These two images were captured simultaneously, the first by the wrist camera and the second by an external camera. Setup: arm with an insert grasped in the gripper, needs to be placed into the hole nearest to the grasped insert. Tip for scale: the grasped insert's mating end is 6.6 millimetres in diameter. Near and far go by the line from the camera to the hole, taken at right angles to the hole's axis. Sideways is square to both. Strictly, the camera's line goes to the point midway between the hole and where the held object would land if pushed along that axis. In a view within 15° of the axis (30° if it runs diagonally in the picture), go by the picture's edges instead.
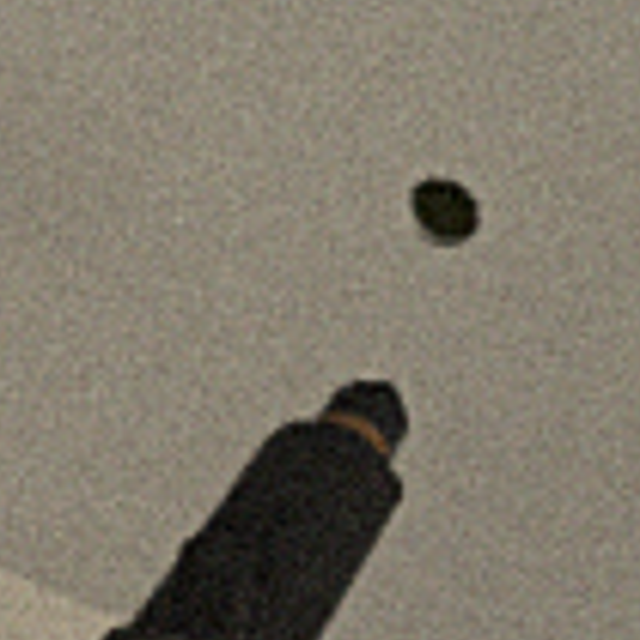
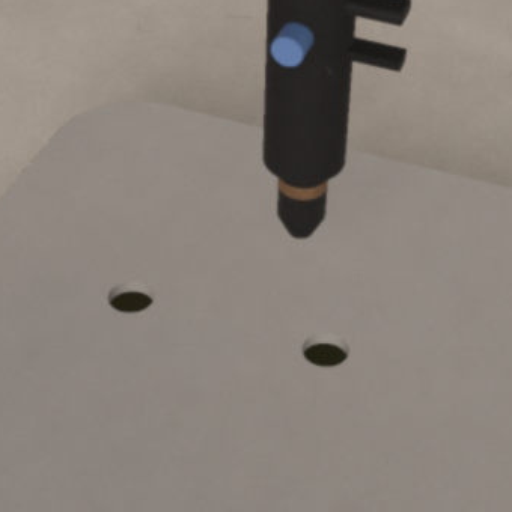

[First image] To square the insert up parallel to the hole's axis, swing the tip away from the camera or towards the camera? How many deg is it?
0 deg
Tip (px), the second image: (300, 230)
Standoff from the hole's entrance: 24.4 mm
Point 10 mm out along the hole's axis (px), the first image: (408, 263)
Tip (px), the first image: (380, 397)
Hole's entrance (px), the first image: (441, 213)
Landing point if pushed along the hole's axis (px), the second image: (294, 357)
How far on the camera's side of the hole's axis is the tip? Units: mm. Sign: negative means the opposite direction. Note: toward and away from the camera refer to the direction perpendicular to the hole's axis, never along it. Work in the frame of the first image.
-2.9
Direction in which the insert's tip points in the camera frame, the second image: [-0.07, 0.80, 0.60]
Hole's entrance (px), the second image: (325, 349)
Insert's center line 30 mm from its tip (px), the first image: (235, 618)
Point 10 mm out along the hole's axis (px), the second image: (329, 300)
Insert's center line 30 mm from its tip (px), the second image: (309, 47)
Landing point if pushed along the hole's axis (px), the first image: (465, 260)
